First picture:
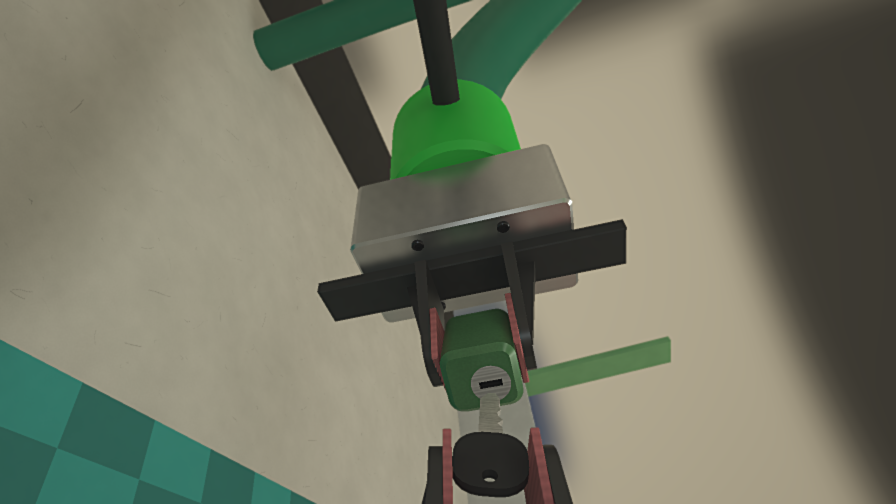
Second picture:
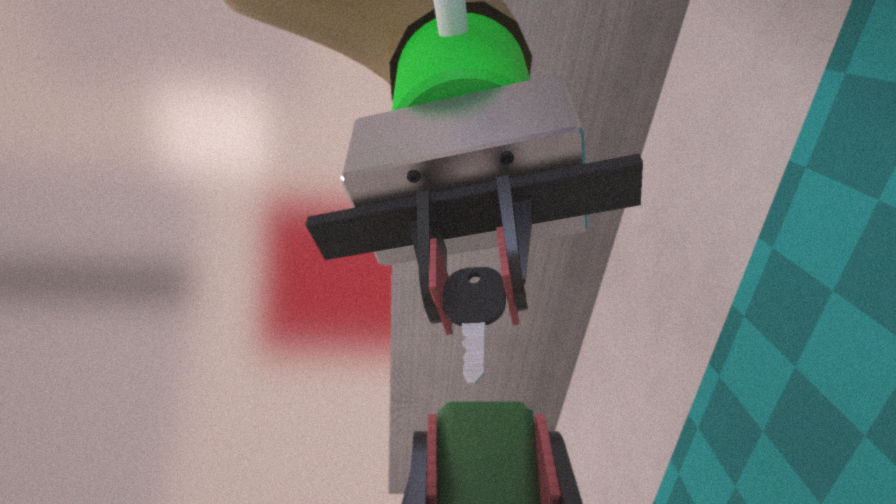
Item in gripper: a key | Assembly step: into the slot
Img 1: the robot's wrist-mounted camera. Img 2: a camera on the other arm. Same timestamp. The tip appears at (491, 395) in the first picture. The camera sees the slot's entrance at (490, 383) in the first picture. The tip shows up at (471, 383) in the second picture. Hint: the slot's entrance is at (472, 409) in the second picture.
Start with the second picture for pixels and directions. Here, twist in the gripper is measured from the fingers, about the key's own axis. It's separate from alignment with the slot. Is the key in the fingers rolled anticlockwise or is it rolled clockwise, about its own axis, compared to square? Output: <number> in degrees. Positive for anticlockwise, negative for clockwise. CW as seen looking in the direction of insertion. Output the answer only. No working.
0
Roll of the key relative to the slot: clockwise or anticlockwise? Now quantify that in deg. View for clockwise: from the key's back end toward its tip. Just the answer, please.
clockwise, 13°
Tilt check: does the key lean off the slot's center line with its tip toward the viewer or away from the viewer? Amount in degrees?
toward, 5°
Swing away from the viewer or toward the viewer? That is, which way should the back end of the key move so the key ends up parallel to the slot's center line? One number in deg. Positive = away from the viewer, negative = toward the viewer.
-5
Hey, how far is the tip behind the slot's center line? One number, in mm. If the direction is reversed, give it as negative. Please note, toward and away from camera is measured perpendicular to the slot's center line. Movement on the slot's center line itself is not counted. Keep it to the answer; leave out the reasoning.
0
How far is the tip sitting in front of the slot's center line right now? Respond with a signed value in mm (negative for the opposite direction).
0
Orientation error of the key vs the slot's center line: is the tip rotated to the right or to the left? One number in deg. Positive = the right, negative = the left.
-3
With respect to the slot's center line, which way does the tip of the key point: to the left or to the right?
left
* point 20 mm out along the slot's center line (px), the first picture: (492, 419)
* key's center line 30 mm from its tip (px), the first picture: (489, 467)
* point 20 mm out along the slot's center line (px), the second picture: (470, 340)
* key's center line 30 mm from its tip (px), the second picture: (474, 290)
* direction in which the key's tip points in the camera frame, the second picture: [-0.06, 0.84, -0.53]
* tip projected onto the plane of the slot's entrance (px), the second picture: (472, 409)
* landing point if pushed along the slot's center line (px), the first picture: (491, 383)
